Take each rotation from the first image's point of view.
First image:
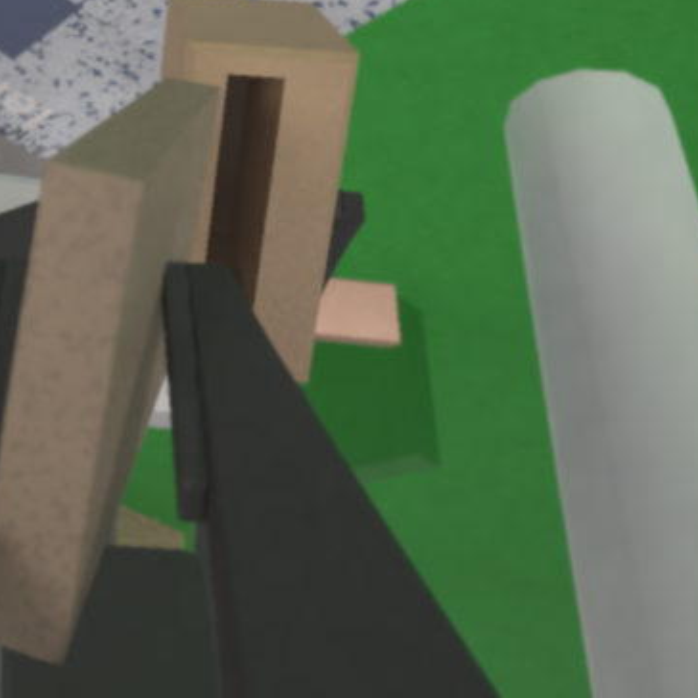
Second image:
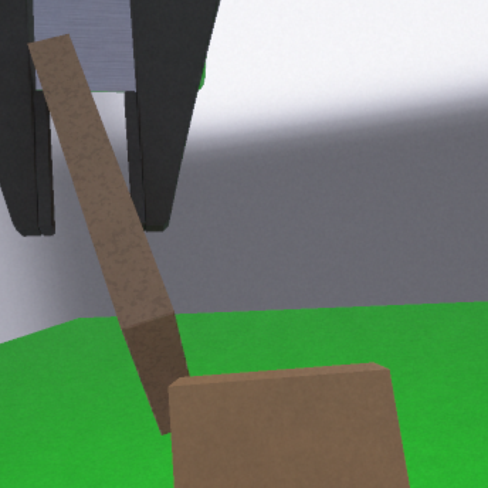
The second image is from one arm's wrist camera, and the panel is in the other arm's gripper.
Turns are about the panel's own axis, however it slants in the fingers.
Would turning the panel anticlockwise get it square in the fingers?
yes
